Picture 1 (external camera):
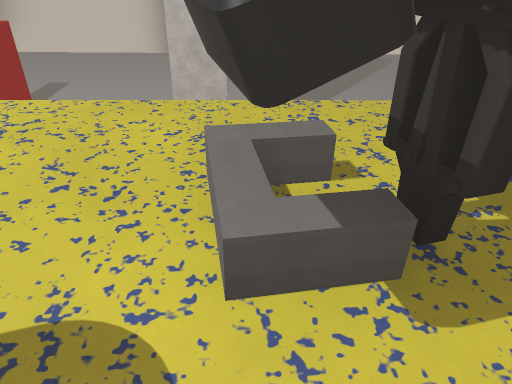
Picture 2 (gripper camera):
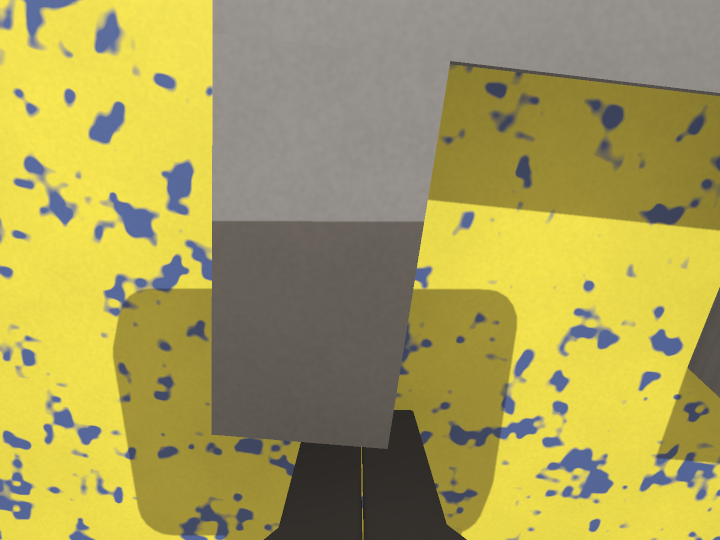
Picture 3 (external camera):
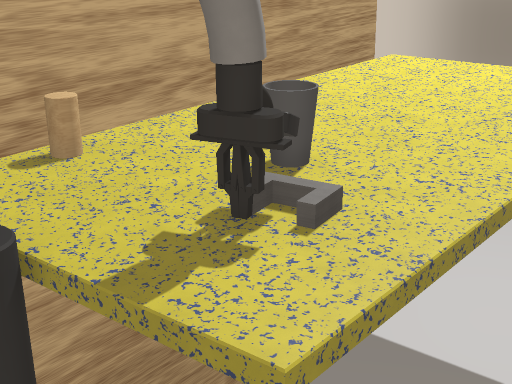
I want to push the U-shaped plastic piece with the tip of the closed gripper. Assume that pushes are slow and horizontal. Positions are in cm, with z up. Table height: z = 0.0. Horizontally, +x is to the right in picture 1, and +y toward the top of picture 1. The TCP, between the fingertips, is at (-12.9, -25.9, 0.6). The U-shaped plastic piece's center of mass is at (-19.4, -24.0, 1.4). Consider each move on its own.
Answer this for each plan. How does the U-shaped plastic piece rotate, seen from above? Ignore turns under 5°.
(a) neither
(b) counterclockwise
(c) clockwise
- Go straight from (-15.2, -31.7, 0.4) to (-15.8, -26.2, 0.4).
b
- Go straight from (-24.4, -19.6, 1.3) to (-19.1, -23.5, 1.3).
c
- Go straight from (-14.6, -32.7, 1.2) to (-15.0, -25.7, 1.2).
b
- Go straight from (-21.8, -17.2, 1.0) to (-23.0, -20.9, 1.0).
b
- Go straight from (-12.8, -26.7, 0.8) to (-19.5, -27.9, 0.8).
c
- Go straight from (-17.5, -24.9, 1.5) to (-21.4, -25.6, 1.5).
c
